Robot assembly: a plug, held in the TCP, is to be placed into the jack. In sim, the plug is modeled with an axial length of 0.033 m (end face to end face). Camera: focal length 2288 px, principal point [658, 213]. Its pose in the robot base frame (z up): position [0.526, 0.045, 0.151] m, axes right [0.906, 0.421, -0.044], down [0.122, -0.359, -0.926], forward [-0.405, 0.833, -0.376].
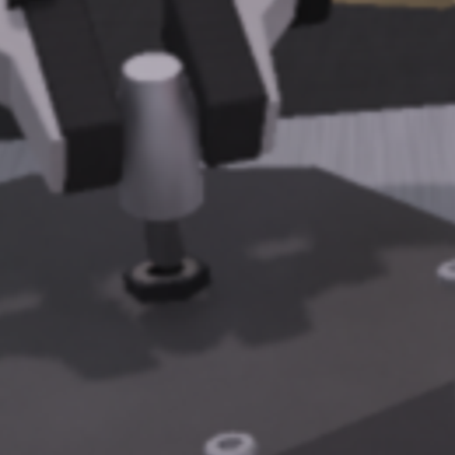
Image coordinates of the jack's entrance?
[165, 269]

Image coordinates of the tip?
[166, 260]

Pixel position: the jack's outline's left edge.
[145, 272]

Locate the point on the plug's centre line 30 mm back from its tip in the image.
[153, 84]

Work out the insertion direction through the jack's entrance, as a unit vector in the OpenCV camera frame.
[0.04, 0.93, 0.38]

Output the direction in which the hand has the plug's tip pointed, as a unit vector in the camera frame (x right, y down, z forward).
[-0.06, 0.83, 0.55]

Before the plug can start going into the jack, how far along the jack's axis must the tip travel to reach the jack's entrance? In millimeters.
3 mm

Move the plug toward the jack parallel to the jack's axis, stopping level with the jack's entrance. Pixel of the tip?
[169, 277]

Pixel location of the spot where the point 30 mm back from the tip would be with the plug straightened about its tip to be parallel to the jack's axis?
[140, 67]

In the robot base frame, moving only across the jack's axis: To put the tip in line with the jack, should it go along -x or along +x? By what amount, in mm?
-x, 2 mm

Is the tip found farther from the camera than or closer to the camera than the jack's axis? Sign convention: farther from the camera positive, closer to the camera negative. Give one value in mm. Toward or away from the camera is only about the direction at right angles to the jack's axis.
-3

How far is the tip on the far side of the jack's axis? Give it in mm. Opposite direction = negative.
-3

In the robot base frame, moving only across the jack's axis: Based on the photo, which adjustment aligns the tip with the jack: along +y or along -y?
+y

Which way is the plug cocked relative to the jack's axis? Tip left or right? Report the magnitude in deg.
left, 3°

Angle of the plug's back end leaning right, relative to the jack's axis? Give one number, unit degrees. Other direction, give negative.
3

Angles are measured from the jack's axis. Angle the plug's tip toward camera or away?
toward

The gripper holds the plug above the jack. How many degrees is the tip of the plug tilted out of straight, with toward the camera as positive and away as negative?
-12°

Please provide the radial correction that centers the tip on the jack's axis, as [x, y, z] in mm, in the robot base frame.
[-2.3, 2.3, 0.0]

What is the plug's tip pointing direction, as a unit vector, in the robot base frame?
[-0.17, 0.14, -0.98]

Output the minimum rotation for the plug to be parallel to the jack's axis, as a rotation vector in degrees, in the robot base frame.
[-8, -10, 0]
